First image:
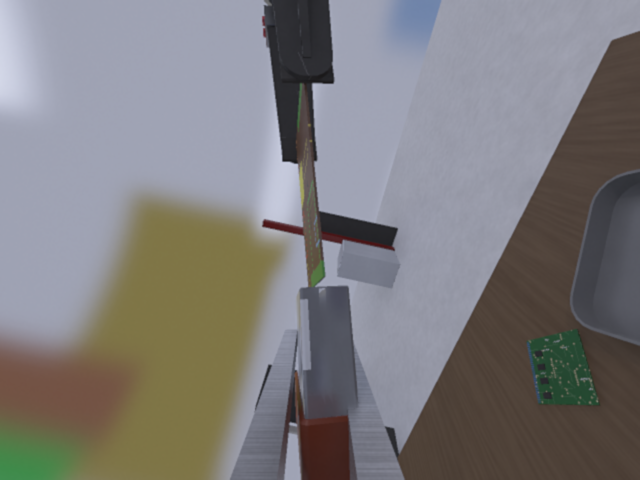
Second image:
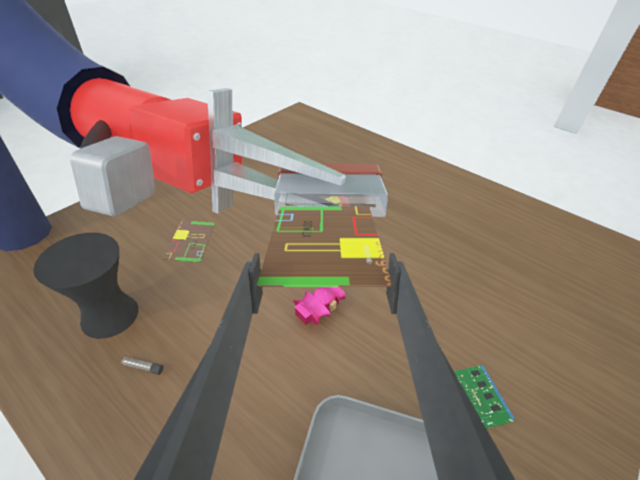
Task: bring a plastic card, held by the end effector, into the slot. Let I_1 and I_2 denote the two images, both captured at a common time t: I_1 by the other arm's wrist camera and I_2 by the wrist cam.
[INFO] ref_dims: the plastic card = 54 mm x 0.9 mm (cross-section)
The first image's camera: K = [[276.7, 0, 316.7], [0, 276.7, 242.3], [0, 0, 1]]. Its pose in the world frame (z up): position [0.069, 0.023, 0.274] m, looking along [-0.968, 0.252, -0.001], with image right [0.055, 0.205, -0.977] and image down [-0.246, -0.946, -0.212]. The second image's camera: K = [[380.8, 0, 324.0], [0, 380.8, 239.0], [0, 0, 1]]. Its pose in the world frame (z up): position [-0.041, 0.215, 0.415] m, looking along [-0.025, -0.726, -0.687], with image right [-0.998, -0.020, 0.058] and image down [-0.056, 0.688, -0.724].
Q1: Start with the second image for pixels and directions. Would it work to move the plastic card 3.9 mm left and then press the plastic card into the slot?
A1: Not yet. That move goes the wrong way. Swing the plastic card's rear end 2° away from the camera, pivoting on its tip. Move the plastic card 3.9 mm right. Then guide it straight in.

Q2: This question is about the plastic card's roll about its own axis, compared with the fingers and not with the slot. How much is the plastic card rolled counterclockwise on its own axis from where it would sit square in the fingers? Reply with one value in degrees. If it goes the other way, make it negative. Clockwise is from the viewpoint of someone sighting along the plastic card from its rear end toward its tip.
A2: 0
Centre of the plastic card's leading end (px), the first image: [315, 285]
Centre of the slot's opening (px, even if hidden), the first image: [314, 294]
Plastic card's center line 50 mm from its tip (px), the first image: [305, 176]
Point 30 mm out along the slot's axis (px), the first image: [310, 227]
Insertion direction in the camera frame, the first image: [0.06, 0.97, -0.25]
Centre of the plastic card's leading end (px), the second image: [324, 207]
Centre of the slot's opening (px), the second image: [330, 204]
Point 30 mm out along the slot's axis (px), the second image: [331, 226]
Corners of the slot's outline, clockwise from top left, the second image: [285, 202], [376, 203], [375, 207], [285, 205]
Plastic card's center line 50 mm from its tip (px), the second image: [324, 245]
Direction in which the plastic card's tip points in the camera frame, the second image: [0.00, -0.44, 0.90]
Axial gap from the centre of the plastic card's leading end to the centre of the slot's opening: 3.2 mm
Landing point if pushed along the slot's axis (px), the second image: [324, 204]
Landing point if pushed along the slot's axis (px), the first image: [315, 293]
